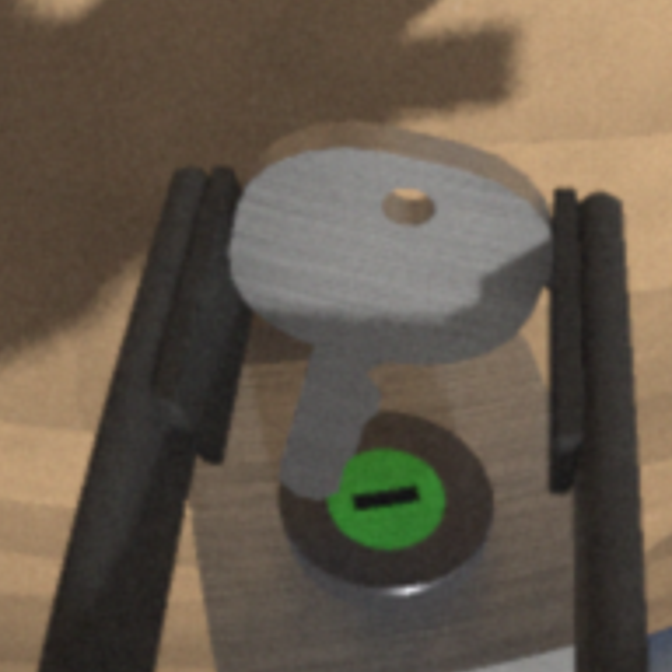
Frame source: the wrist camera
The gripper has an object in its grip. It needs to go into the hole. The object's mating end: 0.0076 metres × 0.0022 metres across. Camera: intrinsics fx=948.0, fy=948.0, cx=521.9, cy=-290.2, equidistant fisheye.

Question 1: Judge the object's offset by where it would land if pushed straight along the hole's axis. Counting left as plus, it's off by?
8 mm
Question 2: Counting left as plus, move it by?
-8 mm
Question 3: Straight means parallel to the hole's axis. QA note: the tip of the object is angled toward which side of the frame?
Left
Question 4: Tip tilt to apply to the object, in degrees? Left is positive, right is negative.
-12°
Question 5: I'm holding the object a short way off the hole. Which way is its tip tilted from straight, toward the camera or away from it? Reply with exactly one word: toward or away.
toward
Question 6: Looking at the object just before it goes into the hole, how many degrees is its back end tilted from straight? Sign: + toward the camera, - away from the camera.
-8°
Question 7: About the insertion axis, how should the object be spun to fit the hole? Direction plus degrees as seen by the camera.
CCW 18°
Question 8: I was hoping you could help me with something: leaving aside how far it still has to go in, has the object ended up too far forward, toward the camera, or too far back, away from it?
forward
